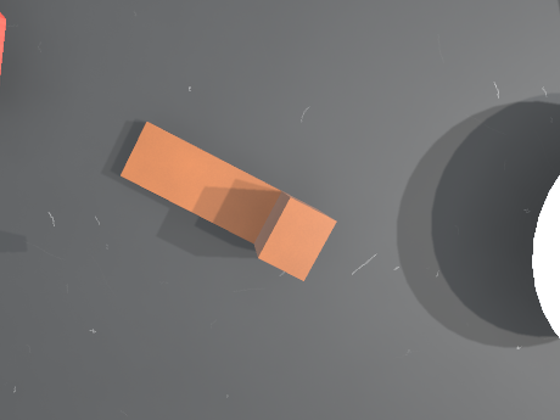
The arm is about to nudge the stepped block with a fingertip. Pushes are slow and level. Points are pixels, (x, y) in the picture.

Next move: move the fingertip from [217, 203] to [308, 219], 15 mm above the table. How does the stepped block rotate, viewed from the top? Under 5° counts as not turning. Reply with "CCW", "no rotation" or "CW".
no rotation
